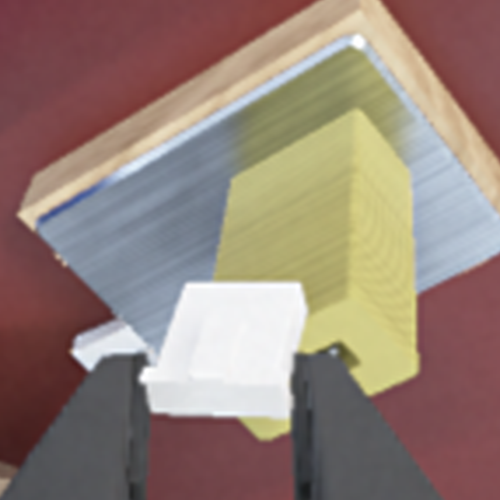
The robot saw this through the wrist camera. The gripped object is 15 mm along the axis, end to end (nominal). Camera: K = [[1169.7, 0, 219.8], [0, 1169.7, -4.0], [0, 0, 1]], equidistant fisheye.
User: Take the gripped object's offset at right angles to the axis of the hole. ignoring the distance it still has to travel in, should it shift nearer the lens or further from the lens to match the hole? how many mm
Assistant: further from the lens, 13.8 mm
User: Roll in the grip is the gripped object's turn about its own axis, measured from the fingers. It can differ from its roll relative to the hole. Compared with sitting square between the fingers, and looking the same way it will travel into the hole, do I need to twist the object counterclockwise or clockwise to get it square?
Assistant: clockwise
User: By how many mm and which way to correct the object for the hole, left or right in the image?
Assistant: 7.7 mm right
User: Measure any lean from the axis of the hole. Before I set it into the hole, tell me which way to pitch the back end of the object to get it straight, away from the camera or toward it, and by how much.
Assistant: Toward the camera by 5°
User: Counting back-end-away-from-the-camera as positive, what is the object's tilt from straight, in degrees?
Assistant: 5 degrees
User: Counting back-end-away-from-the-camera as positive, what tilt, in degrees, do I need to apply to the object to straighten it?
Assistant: -5 degrees
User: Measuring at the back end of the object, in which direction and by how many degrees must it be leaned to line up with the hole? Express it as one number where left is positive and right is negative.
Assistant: -6°
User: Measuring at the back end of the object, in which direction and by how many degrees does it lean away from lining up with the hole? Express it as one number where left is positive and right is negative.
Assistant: +6°
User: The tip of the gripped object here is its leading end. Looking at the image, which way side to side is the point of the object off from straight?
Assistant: Right
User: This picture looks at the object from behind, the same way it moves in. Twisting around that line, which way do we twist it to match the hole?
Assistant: Counterclockwise.
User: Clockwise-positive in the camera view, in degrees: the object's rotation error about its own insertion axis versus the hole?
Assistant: 25°
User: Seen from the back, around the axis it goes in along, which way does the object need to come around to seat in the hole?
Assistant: Counterclockwise
